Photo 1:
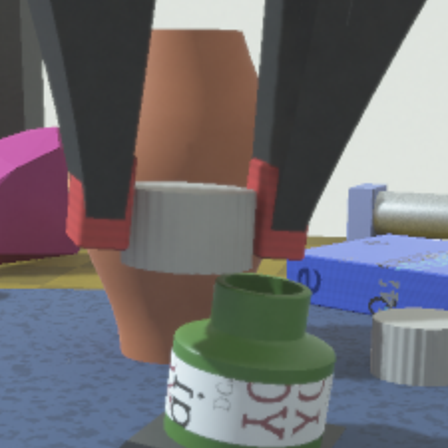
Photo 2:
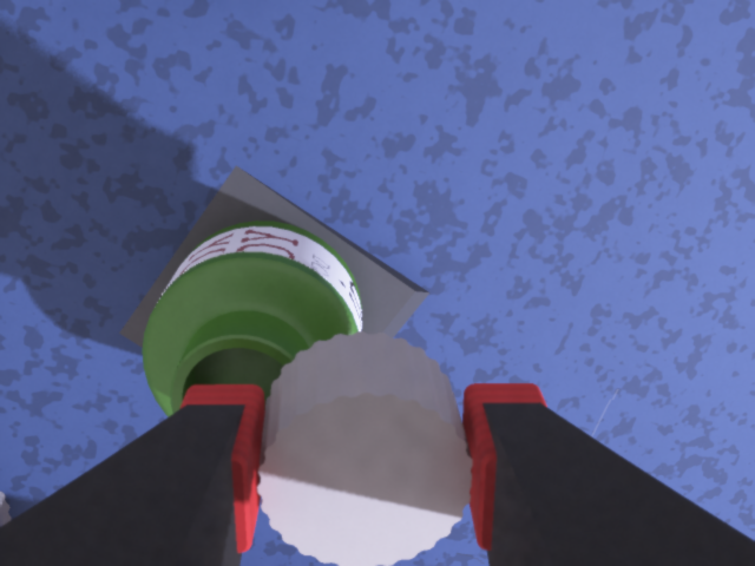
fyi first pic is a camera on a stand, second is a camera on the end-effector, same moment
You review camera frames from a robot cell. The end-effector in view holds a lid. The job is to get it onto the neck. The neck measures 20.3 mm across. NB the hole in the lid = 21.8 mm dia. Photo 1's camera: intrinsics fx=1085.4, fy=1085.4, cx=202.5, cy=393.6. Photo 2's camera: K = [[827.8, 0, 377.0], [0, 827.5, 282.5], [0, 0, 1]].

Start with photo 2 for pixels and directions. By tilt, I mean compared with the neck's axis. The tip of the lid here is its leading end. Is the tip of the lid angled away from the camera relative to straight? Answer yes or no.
no
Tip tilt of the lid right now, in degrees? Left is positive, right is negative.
+3°
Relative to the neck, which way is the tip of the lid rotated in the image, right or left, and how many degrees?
Left, 3 degrees
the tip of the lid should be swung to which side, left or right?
right
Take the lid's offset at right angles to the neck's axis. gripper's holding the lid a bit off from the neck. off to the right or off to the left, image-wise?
to the right
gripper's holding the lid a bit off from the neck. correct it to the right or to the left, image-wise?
to the left
